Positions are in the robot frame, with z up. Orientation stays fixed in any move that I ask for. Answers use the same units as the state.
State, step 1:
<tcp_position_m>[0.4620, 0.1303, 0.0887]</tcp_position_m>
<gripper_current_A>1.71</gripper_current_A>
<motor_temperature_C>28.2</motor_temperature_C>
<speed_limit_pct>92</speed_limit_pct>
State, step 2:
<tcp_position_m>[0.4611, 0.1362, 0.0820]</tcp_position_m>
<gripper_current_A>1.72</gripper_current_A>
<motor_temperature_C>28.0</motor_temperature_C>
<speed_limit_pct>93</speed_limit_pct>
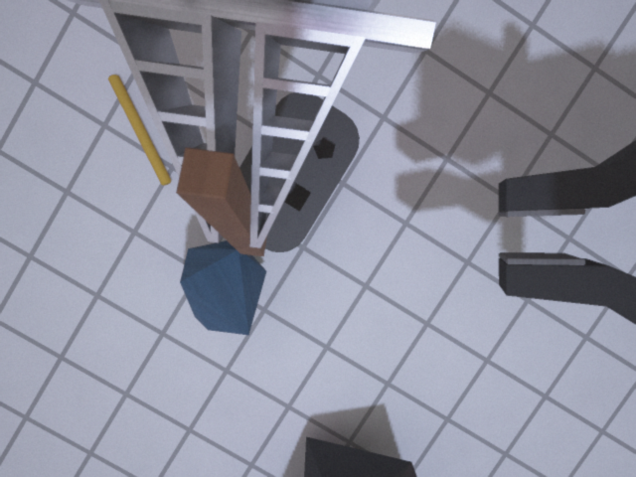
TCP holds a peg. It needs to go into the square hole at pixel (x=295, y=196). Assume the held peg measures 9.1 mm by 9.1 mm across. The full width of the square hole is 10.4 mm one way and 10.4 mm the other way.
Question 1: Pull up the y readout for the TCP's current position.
0.1362

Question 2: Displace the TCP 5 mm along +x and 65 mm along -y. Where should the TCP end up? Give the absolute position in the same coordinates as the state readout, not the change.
[0.4661, 0.0712, 0.0820]
